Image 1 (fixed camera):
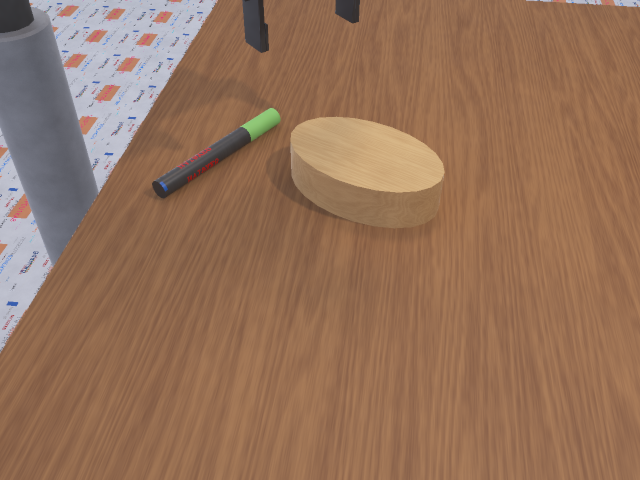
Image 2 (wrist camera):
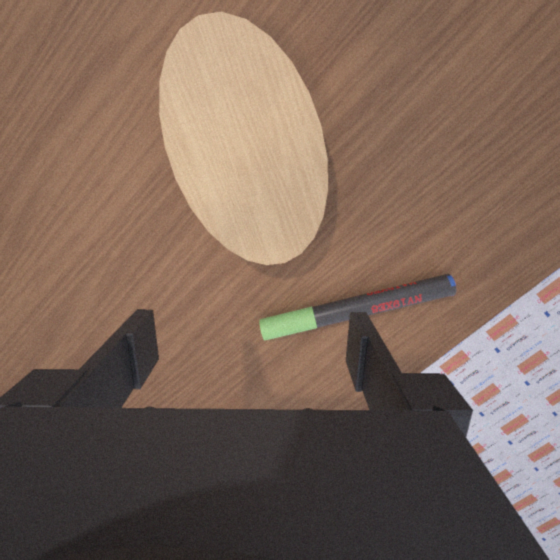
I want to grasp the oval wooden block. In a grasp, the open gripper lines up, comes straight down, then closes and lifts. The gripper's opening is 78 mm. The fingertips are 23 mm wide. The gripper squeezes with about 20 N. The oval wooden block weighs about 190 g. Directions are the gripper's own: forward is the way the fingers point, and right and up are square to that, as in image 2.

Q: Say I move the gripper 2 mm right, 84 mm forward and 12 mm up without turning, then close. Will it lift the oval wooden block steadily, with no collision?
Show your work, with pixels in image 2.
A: Open fingertips: (204, 253) and (327, 254)
Their height above the table: 27 mm
Way in: clear.
The fingers overlap it by 9 mm from their tips.
They meet a corner or a slope.
That's too steep for friction to hold.
Answer: No
